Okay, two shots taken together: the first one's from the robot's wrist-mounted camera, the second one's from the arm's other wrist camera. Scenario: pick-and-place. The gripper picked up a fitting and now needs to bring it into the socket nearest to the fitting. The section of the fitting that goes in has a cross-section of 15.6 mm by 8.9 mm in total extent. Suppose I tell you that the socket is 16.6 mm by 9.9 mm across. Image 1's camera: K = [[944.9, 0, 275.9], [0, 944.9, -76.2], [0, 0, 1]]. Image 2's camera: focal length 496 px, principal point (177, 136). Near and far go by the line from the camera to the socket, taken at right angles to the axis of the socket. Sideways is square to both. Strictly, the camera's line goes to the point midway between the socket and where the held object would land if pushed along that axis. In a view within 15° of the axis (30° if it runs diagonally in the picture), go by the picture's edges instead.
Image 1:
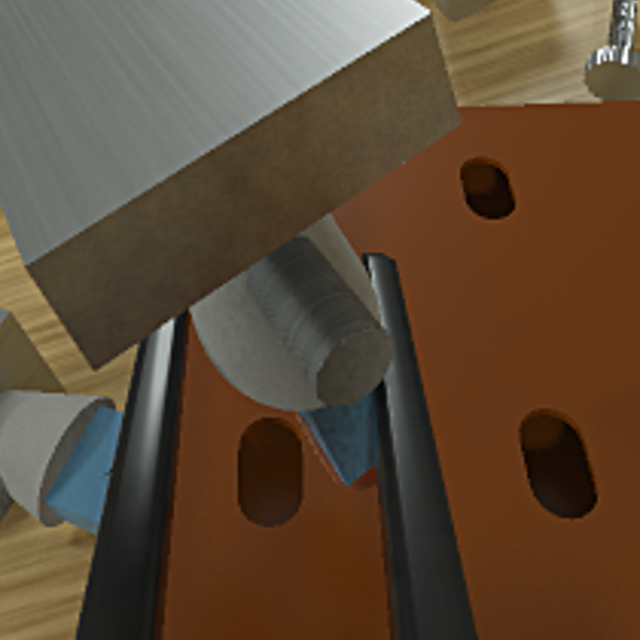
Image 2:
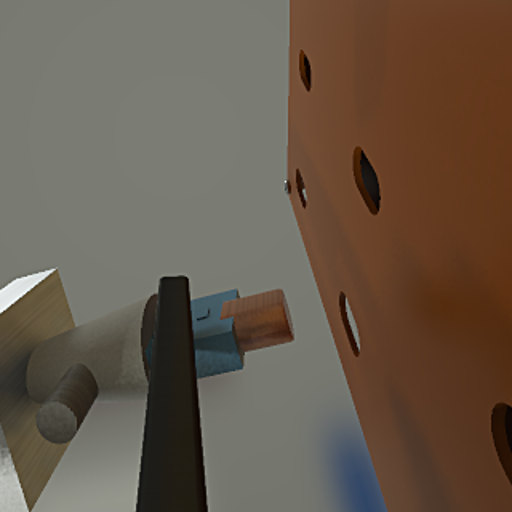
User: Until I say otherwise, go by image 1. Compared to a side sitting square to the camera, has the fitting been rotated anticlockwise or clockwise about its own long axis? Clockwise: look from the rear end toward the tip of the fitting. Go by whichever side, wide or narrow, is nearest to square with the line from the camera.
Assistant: anticlockwise
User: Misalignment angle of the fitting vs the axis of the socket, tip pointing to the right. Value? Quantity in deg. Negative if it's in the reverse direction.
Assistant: 14
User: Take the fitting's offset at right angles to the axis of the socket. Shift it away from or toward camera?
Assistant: Away
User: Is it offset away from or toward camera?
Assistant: Toward
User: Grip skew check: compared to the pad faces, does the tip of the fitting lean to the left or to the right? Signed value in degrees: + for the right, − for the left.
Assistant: 17
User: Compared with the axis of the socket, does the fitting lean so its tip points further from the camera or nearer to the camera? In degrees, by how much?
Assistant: 1° nearer
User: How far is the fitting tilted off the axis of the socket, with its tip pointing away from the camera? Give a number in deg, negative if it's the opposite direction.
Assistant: -1
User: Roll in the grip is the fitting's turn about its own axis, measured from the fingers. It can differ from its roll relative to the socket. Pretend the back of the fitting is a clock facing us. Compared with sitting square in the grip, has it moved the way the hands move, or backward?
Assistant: It has moved backward, 29°.
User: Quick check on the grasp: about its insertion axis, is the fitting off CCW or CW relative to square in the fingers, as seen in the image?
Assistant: CCW
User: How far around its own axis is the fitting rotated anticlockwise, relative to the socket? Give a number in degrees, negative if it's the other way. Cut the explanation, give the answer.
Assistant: 29
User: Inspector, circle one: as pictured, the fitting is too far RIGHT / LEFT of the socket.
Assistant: Right
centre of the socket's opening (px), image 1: (270, 469)
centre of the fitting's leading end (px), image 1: (346, 440)
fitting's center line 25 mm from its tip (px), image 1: (294, 328)
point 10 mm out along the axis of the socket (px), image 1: (266, 430)
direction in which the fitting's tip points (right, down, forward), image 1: [0.30, 0.82, 0.49]
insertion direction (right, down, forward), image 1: [0.05, 0.86, 0.51]
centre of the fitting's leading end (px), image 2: (288, 313)
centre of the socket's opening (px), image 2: (348, 323)
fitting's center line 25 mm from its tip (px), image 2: (183, 337)
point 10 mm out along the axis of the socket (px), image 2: (307, 325)
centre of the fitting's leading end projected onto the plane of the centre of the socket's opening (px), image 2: (359, 308)
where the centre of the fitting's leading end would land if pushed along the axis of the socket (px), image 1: (348, 503)
